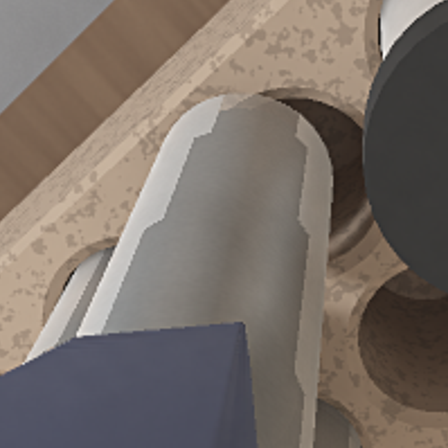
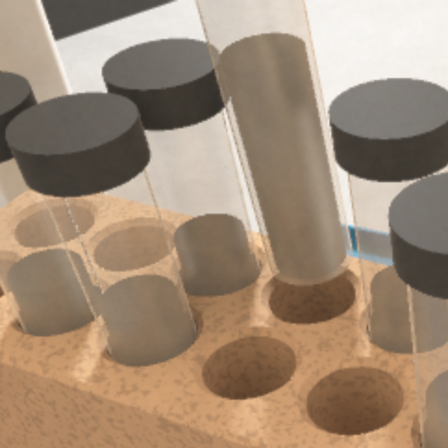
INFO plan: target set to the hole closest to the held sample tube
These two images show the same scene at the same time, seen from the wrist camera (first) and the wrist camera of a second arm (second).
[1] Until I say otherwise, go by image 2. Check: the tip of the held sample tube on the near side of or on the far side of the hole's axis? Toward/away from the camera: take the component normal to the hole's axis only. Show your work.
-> Image 2: tip at [312, 261], hole at [311, 291]
Image 1: tip at [245, 178], hole at [295, 189]
Let g be the gap along the axis, d the offset away from image 2's camera, and s the offset to the right in image 2
s ≈ 1.9 mm
In image 2 it looks 8.7 mm out along the axis: 0.81 g + 0.59 d = 8.7
In image 1 it looks -7.4 mm across the axis (right is positive): -1.0 d + 0.02 s = -7.4
Solving: g = 5.3 mm, d = 7.4 mm
Final answer: Far side

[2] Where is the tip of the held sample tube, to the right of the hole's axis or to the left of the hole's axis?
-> Right
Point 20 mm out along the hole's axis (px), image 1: [288, 233]
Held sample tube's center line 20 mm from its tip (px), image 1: [233, 228]
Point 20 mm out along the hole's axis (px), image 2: [300, 235]
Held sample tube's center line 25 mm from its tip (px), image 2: [294, 188]
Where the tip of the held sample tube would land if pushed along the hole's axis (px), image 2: [314, 276]
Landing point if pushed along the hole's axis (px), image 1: [248, 167]
